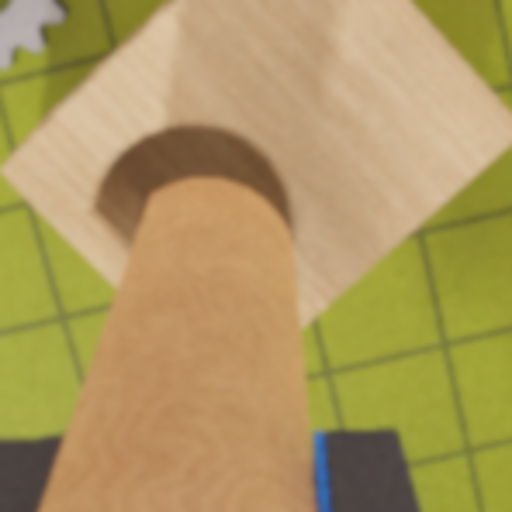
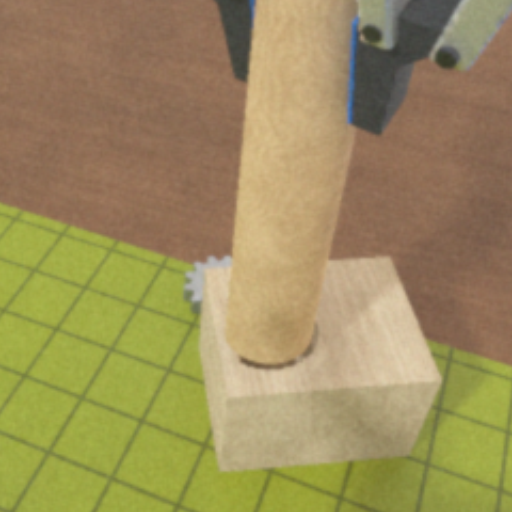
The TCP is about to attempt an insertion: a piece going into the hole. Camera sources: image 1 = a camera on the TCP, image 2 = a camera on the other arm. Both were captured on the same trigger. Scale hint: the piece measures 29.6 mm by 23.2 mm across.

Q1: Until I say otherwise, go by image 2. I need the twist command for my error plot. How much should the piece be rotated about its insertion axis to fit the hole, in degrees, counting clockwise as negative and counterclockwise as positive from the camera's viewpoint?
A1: 41.7°
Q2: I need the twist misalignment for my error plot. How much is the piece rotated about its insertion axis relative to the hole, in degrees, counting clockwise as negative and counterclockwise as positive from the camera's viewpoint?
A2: -41.7°
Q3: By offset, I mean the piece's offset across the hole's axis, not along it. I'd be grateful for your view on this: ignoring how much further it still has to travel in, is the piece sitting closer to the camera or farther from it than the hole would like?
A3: closer
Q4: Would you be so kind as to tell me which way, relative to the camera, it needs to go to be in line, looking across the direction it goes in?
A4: Away from the camera
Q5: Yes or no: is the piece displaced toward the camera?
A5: Yes
